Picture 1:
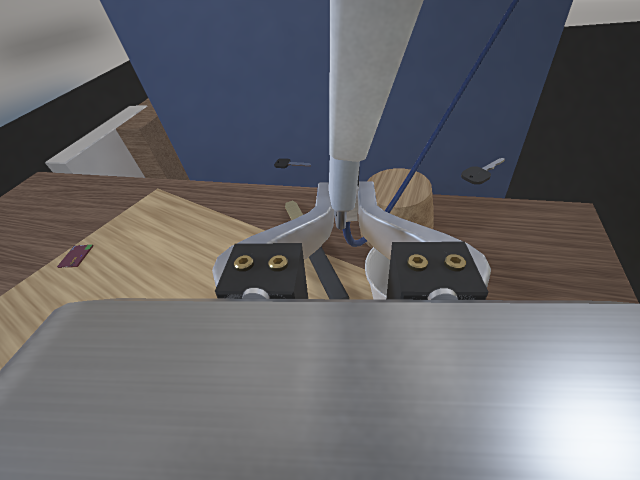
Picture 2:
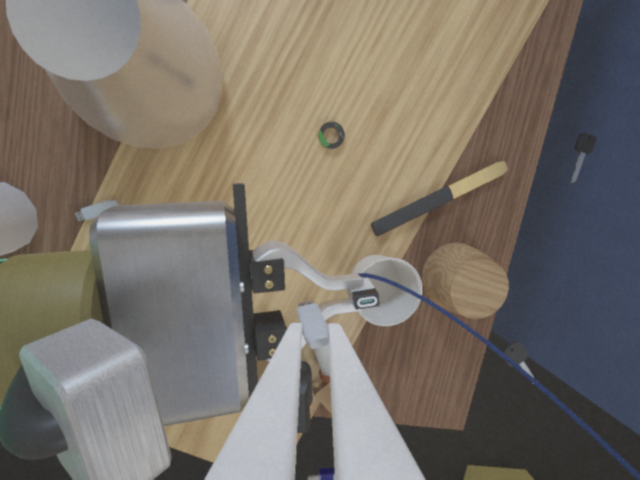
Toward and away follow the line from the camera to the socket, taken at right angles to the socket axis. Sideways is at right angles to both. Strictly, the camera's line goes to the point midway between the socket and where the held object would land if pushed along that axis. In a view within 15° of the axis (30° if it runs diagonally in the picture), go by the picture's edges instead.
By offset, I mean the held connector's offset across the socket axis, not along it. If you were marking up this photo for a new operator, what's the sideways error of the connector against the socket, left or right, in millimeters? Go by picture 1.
Left, 1.9 mm
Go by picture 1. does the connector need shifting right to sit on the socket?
yes
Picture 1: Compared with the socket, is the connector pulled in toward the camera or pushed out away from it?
Pulled in
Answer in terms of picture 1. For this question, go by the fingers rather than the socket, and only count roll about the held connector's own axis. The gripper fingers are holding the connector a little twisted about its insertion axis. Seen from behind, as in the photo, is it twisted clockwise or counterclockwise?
Counterclockwise
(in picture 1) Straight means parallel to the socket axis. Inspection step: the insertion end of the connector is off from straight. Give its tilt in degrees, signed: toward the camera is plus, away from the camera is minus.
4°
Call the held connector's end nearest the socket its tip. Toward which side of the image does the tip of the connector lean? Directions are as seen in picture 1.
Left
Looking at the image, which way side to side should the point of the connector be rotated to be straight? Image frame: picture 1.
Right
